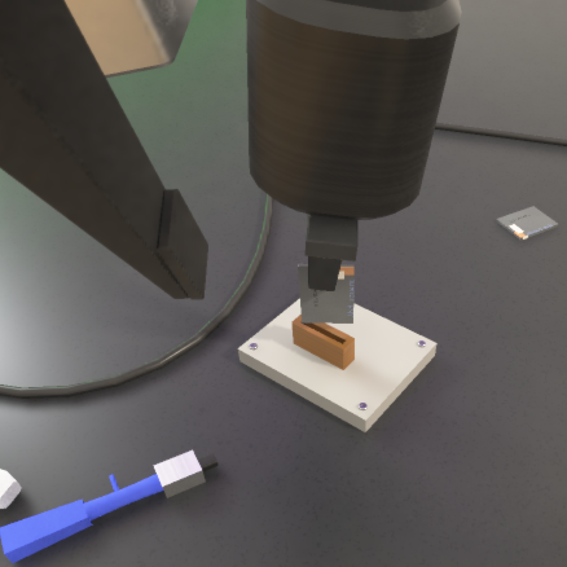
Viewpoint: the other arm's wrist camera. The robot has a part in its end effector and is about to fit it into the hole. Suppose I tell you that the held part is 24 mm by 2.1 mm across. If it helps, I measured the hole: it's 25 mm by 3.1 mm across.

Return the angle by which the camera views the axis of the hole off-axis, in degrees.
48
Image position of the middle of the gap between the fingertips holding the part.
(322, 281)
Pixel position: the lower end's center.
(327, 322)
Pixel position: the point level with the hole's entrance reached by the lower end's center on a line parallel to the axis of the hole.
(327, 330)
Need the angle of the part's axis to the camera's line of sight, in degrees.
48
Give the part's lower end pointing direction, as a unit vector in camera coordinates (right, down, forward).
[-0.04, 0.66, 0.75]
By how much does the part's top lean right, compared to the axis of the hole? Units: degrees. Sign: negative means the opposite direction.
0
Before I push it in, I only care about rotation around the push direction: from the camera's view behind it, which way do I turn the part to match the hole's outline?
Clockwise
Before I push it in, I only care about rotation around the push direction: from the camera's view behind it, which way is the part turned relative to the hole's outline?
Counterclockwise
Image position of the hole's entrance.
(322, 330)
